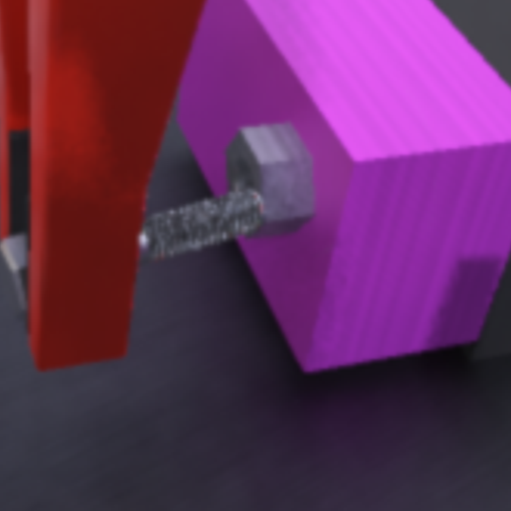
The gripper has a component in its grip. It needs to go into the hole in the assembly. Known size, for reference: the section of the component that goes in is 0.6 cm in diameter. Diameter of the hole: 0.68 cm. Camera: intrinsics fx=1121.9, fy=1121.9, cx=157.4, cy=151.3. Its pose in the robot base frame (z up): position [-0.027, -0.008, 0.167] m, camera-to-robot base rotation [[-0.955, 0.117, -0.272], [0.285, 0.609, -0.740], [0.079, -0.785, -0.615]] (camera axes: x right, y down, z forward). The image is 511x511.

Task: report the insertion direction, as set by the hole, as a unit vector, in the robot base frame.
[-1.00, 0.00, 0.00]

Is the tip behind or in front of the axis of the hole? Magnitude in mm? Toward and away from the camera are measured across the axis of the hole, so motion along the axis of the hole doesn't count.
in front, 4.6 mm

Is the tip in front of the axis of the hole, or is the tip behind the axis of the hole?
in front

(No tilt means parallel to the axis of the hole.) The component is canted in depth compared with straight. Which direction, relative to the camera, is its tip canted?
Away from the camera

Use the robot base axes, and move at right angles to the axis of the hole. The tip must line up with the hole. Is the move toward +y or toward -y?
-y

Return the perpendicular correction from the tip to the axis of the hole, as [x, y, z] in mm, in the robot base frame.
[0.0, -5.6, -0.6]

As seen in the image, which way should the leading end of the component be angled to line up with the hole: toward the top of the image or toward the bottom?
bottom

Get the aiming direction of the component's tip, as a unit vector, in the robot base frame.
[-0.99, -0.15, 0.06]

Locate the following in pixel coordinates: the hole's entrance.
[243, 184]

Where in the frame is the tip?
[254, 208]

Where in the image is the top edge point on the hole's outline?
[240, 159]

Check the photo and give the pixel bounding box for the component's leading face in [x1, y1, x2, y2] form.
[244, 187, 265, 229]

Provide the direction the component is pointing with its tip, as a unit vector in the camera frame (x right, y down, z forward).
[0.91, -0.25, 0.34]

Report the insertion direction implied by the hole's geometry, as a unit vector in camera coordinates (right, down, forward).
[0.96, -0.12, 0.27]

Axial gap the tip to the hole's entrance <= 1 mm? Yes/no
yes

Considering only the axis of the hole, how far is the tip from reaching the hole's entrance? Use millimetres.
0.6 mm

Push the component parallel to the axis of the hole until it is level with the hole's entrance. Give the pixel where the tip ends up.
[258, 207]
